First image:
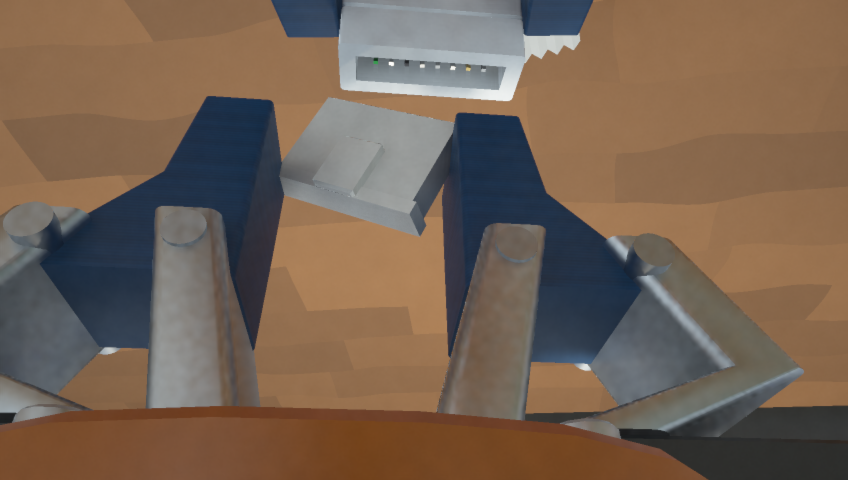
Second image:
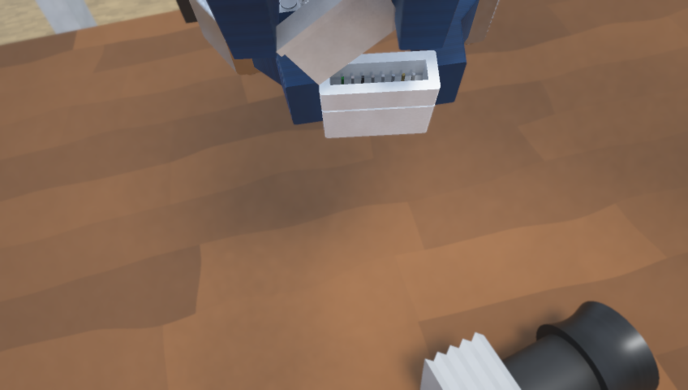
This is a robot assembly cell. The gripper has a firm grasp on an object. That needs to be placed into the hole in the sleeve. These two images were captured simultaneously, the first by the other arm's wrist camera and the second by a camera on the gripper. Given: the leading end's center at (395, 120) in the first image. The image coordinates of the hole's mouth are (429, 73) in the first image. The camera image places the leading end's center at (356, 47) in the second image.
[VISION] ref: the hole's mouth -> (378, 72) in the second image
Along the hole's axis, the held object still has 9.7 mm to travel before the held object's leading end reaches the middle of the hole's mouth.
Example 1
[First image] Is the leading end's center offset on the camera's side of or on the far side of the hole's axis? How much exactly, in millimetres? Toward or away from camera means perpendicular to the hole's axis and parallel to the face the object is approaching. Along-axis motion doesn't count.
0.6 mm to the camera's side
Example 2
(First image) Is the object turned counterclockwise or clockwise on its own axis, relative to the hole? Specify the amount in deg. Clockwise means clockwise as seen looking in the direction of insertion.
21° counterclockwise
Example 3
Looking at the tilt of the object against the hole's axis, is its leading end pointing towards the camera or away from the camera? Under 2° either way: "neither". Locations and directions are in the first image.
neither
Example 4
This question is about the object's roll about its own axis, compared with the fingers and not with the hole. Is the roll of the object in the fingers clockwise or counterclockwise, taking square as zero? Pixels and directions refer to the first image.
Counterclockwise
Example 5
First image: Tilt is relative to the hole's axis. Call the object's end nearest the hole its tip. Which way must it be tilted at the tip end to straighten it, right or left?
left
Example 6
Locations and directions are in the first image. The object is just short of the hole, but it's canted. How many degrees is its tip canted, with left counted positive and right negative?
-26°
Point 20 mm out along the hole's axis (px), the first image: (428, 181)
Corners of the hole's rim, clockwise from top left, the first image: (355, 56), (506, 66), (499, 90), (356, 80)
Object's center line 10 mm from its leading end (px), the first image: (363, 169)
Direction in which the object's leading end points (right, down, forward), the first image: [0.45, -0.80, 0.40]
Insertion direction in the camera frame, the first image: [0.01, -0.91, 0.42]
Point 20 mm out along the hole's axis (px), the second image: (383, 16)
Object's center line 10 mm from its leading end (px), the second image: (335, 22)
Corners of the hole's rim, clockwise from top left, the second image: (329, 65), (426, 59), (428, 79), (330, 85)
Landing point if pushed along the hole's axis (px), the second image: (356, 72)
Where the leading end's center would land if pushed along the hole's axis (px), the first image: (397, 70)
